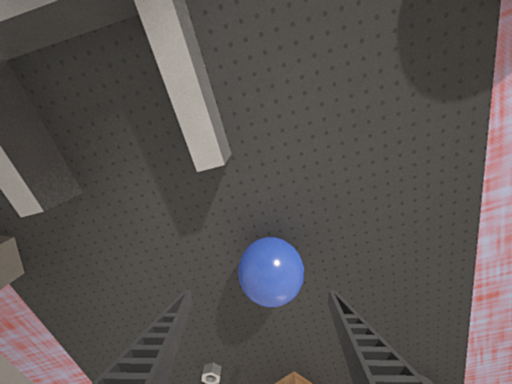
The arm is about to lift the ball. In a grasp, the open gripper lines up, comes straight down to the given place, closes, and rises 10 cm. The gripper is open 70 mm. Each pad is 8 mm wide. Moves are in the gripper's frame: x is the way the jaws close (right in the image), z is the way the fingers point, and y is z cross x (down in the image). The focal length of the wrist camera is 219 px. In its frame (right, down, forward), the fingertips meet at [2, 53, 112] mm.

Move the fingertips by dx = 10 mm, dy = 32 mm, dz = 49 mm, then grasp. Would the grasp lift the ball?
Yes

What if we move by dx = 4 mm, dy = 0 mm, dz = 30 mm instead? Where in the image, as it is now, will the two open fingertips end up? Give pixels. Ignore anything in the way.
[210, 259] and [320, 259]

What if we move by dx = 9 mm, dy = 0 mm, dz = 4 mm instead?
[210, 290] and [343, 290]

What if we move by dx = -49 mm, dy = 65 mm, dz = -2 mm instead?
[123, 380] and [237, 381]

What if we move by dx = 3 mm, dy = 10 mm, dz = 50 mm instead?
[217, 252] and [311, 252]

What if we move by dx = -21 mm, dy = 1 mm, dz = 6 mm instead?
[156, 288] and [285, 289]

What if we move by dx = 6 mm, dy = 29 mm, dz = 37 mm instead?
[219, 286] and [316, 286]

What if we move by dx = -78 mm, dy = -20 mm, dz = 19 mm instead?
[61, 241] and [183, 242]

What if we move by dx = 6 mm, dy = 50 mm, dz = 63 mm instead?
[226, 282] and [307, 282]
